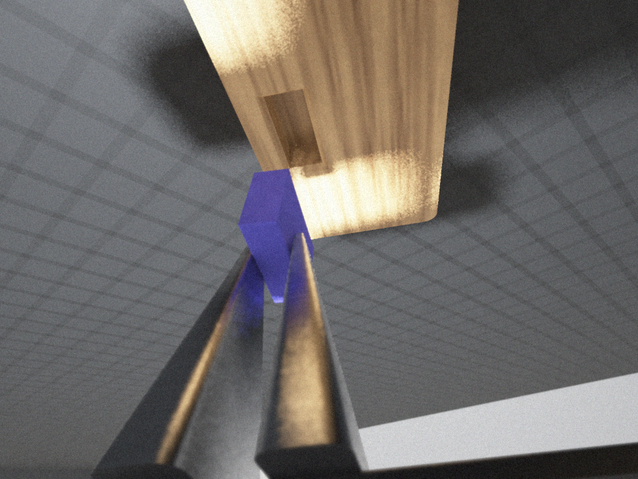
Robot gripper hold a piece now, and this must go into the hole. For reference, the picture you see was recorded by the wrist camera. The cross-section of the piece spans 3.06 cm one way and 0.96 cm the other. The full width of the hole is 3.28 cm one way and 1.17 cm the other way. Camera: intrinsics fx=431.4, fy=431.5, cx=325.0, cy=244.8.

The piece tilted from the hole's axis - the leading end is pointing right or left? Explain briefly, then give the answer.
Leading end at (286, 212)
20 mm back along its center line: (275, 264)
If it were straight, that would be at (289, 274)
The difference has a component of 12.3 px left
At about 3.84 px/mm, that's 12.3 / 3.84 = 3.2 mm
Its tail end leans asin(3.2 / 20) = 9° that way, so its leading end points right
Answer: right
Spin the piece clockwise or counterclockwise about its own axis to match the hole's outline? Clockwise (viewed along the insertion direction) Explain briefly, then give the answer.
Across its leading end, its midline runs from (272, 213) to (301, 210)
Matched to the hole, that would run from (272, 213) to (301, 211)
So it's rolled about 2° counterclockwise
Answer: clockwise
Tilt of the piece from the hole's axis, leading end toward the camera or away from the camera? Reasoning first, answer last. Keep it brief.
If it were straight, the piece would be seen about 55° from end-on
It's seen about 43° from end-on
Its tail end leans 55 - 43 = 12° toward the camera, so its leading end points away from the camera
Answer: away
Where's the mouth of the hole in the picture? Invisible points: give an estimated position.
(296, 137)
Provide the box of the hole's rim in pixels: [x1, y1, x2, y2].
[263, 93, 322, 172]
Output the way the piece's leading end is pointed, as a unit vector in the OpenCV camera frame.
[0.08, -0.72, 0.69]
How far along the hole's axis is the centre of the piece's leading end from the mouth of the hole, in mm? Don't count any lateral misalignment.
28.6 mm
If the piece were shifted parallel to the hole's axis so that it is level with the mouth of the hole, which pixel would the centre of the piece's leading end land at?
(283, 139)
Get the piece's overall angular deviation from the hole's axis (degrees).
16
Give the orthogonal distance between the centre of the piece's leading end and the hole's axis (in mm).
4.1
